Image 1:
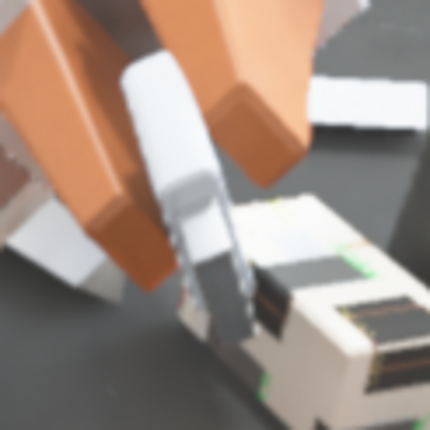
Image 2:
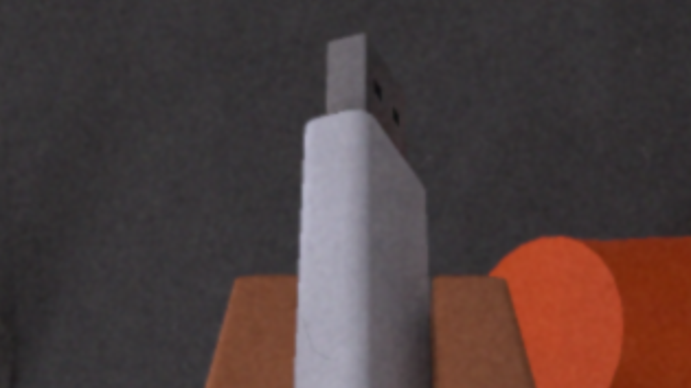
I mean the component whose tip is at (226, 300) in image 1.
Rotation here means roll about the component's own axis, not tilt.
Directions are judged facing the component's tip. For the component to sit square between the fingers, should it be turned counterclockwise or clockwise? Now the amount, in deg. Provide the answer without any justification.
Counterclockwise, 23°
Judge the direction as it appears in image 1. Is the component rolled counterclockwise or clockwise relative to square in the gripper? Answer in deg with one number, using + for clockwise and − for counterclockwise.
23
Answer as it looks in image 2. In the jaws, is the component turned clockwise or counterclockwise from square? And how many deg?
Counterclockwise, 23°
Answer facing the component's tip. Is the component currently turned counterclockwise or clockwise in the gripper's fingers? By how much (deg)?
Clockwise, 23°
